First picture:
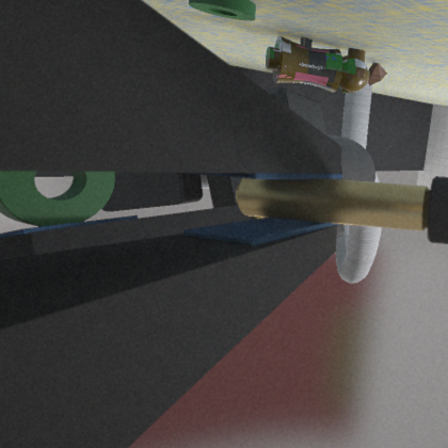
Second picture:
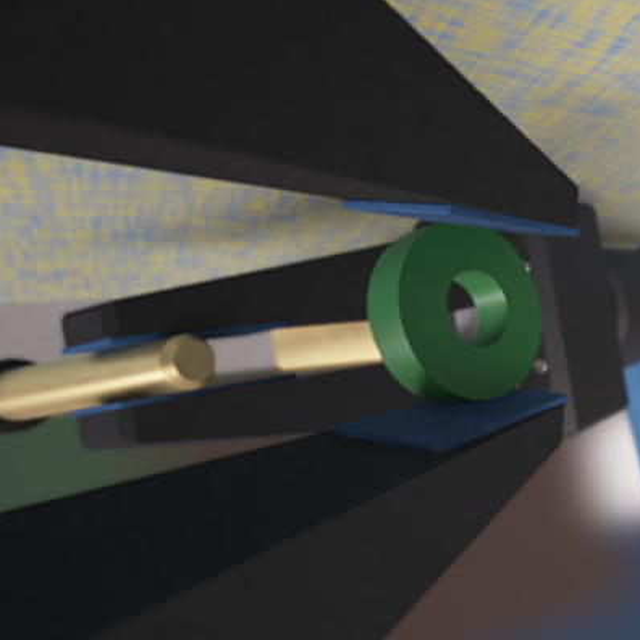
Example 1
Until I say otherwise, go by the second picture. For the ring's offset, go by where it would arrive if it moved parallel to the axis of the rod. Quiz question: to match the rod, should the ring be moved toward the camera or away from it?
Away from it

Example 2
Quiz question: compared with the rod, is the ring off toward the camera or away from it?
Toward it

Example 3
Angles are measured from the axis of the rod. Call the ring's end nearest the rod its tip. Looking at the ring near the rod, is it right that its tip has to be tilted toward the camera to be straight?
Yes

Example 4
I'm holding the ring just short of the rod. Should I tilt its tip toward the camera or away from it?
Toward the camera.

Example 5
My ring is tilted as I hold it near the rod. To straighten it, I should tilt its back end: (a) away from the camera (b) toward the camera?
a
